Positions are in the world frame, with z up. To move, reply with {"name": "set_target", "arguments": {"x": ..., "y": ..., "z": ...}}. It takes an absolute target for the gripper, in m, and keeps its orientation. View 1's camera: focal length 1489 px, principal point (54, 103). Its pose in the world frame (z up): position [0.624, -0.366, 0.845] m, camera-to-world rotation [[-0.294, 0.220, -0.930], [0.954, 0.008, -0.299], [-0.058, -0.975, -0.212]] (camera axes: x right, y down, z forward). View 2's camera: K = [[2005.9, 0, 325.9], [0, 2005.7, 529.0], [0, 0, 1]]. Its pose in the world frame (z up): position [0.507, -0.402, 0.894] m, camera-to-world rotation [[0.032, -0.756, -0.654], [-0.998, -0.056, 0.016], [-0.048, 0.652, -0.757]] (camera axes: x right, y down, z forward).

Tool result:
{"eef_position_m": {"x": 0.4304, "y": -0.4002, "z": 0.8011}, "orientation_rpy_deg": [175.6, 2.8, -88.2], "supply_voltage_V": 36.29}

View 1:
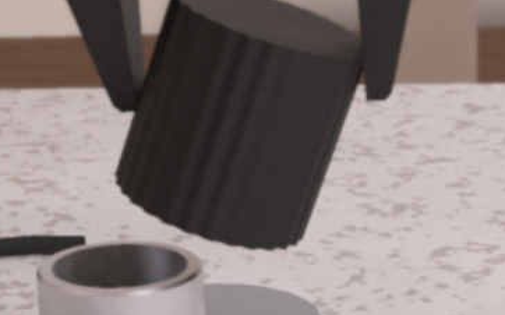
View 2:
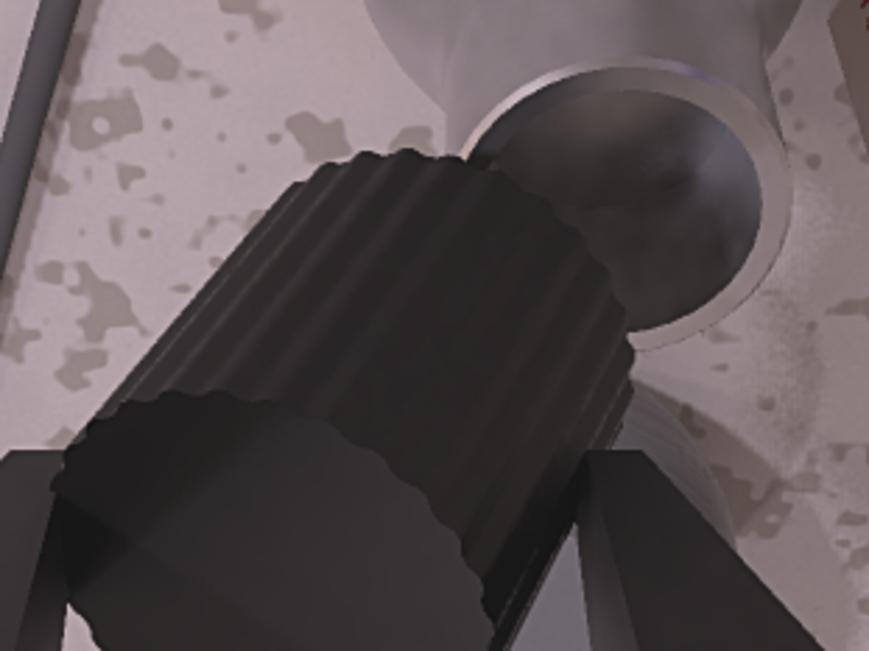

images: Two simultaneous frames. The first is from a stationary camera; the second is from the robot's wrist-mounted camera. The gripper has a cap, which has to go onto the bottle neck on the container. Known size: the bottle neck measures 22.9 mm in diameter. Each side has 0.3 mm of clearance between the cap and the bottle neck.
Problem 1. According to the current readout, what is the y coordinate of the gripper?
-0.4002
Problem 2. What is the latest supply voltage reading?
36.29 V
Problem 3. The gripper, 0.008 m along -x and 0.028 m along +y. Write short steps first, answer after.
Now at {"x": 0.4304, "y": -0.4002, "z": 0.8011}
Move by {"x": -0.0080, "y": 0.0280, "z": 0.0000}
x: 0.4304 - 0.0080 = 0.4224
y: -0.4002 + 0.0280 = -0.3722
z: 0.8011 + 0.0000 = 0.8011
Answer: {"name": "set_target", "arguments": {"x": 0.4224, "y": -0.3722, "z": 0.8011}}
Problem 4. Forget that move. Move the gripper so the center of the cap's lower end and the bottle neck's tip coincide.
{"name": "set_target", "arguments": {"x": 0.4354, "y": -0.4120, "z": 0.7934}}
